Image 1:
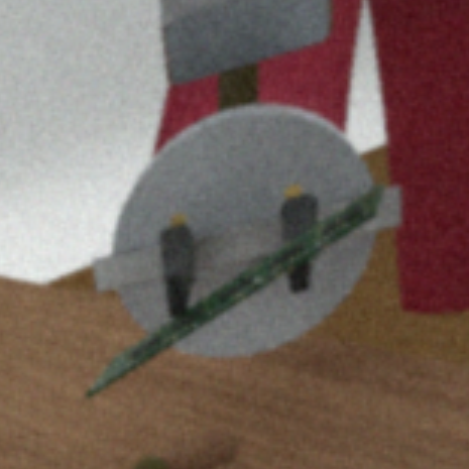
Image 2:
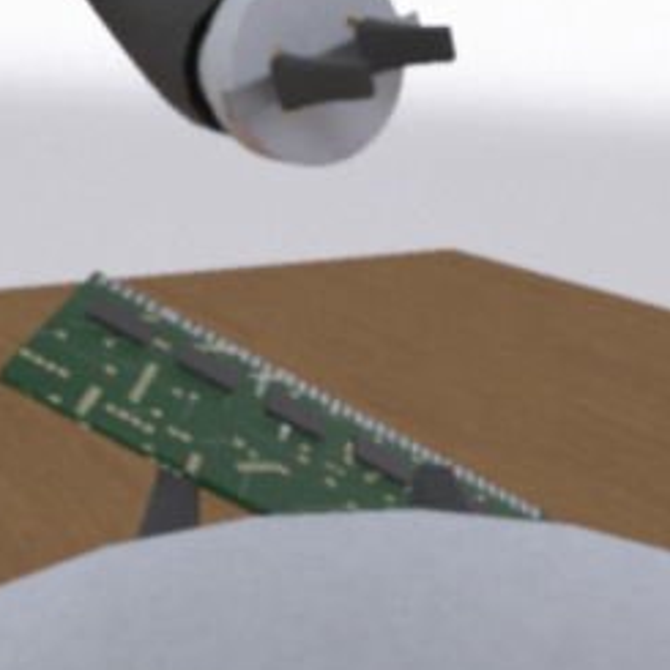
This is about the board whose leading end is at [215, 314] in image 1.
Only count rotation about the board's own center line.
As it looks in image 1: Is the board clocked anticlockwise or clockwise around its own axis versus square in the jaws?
Anticlockwise
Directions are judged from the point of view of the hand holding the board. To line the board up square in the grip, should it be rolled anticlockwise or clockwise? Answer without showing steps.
Anticlockwise
